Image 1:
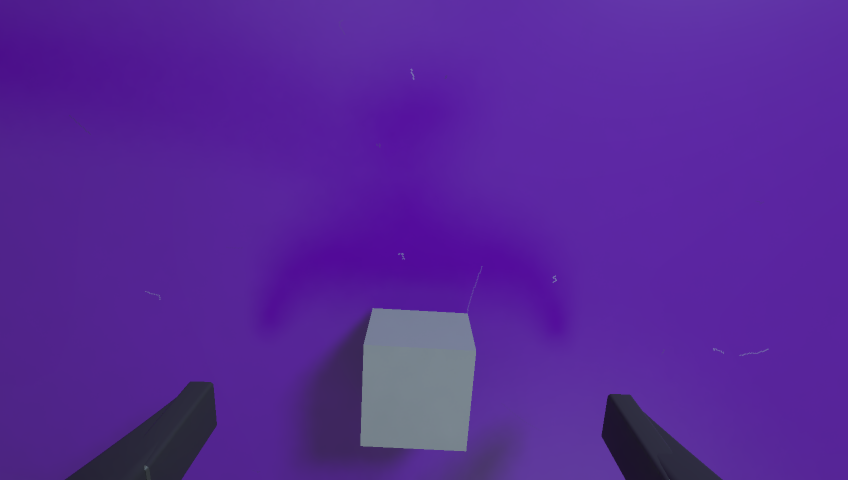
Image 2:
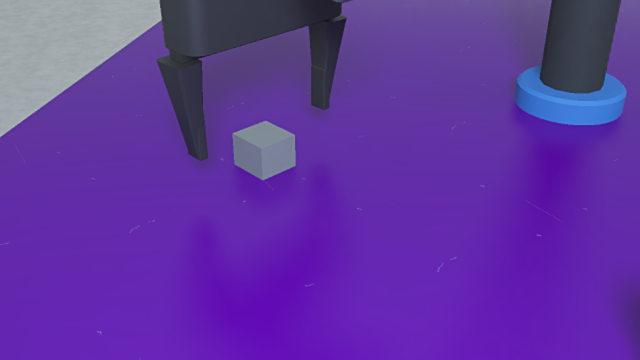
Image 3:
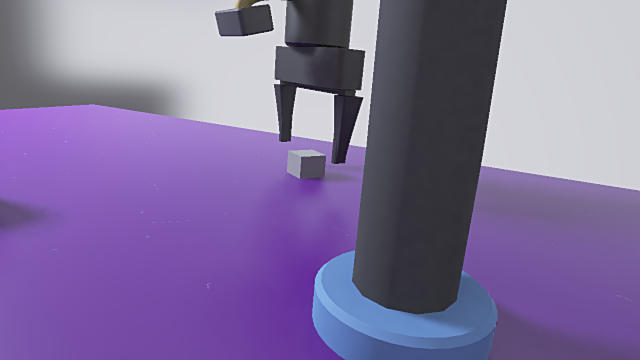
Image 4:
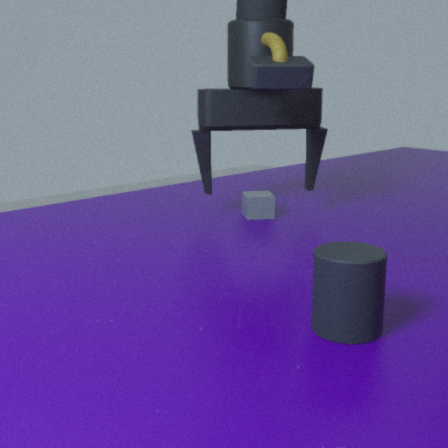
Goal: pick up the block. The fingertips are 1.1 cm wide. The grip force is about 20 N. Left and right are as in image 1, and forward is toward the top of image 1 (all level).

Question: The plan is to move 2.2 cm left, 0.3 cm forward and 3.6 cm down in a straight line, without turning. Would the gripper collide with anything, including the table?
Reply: Yes
